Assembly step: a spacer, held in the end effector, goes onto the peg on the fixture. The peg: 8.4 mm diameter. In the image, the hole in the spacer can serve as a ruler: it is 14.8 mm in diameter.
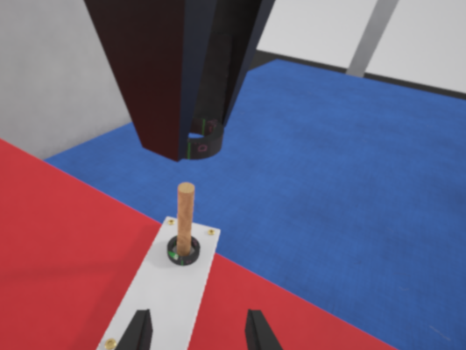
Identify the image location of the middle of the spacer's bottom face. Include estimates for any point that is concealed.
(190, 143)
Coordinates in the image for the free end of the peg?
(186, 187)
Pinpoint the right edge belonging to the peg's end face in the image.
(194, 188)
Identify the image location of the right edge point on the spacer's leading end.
(221, 145)
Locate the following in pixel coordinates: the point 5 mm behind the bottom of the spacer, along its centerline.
(191, 129)
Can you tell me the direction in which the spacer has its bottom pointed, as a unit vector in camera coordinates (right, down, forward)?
[-0.07, 0.74, 0.67]
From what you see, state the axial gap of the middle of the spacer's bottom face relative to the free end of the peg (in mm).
36.9 mm
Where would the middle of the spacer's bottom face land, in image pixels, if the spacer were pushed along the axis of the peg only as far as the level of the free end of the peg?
(186, 219)
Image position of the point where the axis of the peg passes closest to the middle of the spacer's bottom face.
(189, 116)
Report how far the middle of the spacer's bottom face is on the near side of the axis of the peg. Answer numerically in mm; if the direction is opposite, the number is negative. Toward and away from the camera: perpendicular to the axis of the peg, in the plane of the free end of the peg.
22.1
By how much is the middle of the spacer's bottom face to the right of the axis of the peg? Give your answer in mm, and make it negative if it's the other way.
0.8
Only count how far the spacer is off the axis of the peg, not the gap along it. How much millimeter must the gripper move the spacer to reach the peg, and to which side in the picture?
0.8 mm to the left
